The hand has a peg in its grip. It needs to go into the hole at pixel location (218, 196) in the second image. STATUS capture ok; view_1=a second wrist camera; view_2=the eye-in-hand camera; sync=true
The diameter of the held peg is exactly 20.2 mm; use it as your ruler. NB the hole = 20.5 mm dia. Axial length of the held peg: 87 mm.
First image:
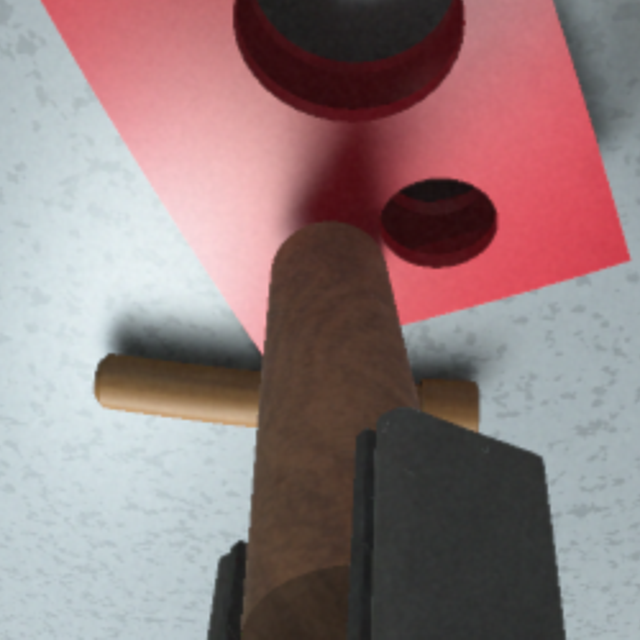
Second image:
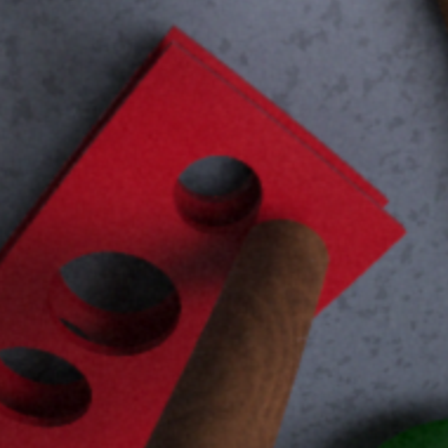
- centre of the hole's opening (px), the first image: [438, 224]
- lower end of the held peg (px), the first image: [329, 276]
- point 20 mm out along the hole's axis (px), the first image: [443, 307]
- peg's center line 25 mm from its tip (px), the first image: [333, 341]
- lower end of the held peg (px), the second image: [285, 254]
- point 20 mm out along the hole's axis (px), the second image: [223, 244]
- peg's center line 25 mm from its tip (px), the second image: [257, 330]
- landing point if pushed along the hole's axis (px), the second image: [282, 242]
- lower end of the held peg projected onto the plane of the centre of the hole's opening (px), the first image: [331, 255]
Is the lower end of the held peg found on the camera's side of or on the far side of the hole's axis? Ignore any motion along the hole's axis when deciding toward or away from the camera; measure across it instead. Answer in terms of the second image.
far side
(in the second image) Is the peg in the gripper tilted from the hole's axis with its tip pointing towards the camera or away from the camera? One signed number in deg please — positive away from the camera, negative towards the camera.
-1
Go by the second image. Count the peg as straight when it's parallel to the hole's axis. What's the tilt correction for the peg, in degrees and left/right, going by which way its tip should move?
21° left
